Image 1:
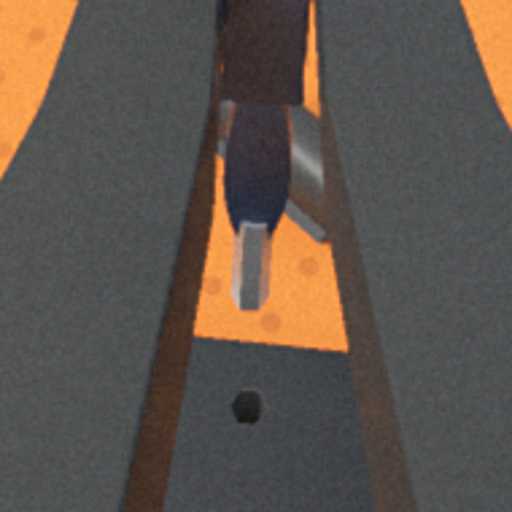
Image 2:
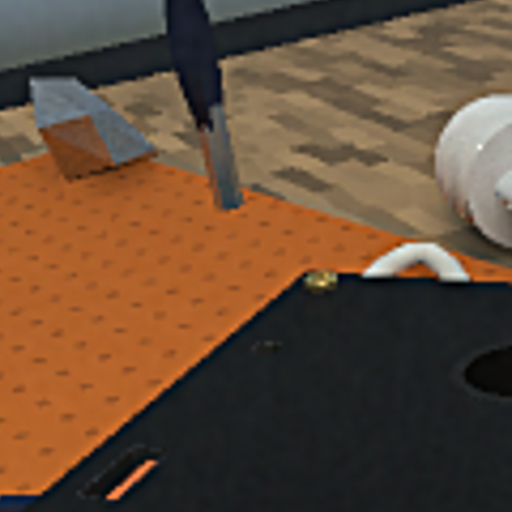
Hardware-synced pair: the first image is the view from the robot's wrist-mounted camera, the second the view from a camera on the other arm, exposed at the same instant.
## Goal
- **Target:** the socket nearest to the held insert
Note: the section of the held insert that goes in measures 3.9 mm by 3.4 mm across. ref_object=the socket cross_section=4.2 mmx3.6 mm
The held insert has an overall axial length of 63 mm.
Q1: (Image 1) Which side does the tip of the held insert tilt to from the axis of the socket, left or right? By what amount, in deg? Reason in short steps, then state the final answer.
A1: Tip at [249, 296]
30 mm back along its center line: [261, 100]
If it were straight, that would be at [246, 130]
The difference has a component of 15.5 px right
At about 10.99 px/mm, that's 15.5 / 10.99 = 1.4 mm
Its top leans asin(1.4 / 30) = 3° that way, so its tip points left
Answer: Left, 3°
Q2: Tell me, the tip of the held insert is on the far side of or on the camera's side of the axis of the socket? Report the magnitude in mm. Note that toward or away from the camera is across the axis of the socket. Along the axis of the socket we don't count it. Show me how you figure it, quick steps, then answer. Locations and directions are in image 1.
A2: Image 1: tip at [249, 296], socket at [248, 406]
Image 2: tip at [230, 207], socket at [265, 347]
Let g be the gap along the axis, d the offset away from image 1's camera, and s the offset to the right in image 1
s ≈ 0.4 mm
In image 1 it looks 10.2 mm out along the axis: 0.41 g + 0.91 d = 10.2
In image 2 it looks 19.0 mm out along the axis: 0.92 g + 0.15 d + 0.36 s = 19.0
Solving: g = 20.1 mm, d = 2.1 mm
Answer: Far side, 2.1 mm
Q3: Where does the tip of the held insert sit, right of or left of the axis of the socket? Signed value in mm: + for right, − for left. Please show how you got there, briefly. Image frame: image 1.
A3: Tip at [249, 296], socket at [248, 406]
Gap along the axis ≈ 20.1 mm
Pushed straight in, it lands at [251, 385]
Its miss has a component of 3.3 px right
Scale that way ≈ 8.88 px/mm
Offset = 3.3 / 8.88 = 0.4 mm
Answer: 0.4
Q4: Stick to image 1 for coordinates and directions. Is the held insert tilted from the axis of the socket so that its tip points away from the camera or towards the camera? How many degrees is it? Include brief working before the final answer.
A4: If it were straight, the held insert would be seen about 28° from end-on
It's seen about 34° from end-on
Its top leans 34 - 28 = 6° away from the camera, so its tip points towards the camera
Answer: Towards, 6°
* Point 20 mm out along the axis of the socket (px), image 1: [246, 318]
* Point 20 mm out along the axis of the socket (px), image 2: [245, 208]
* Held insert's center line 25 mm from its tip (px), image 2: [187, 22]
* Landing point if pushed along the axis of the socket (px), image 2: [250, 346]
